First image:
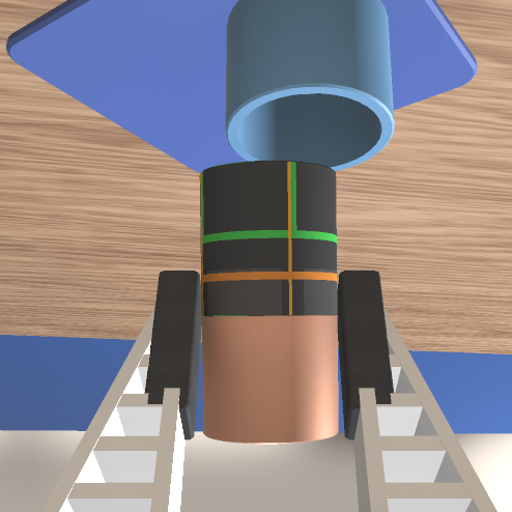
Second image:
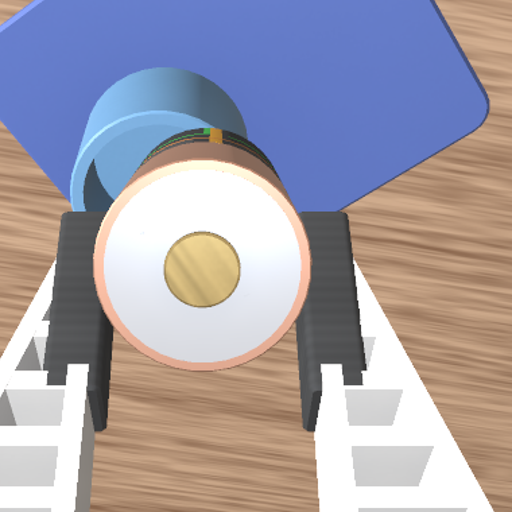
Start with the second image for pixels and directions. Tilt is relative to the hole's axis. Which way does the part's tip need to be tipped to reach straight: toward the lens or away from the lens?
Toward the lens, by 17°.

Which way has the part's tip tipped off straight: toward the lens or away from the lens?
Away from the lens, by 17°.

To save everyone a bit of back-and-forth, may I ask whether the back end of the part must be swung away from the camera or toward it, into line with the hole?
Away

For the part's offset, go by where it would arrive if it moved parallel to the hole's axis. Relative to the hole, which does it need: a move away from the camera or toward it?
away

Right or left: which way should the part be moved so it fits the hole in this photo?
left

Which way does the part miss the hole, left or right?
right

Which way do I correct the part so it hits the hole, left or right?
left
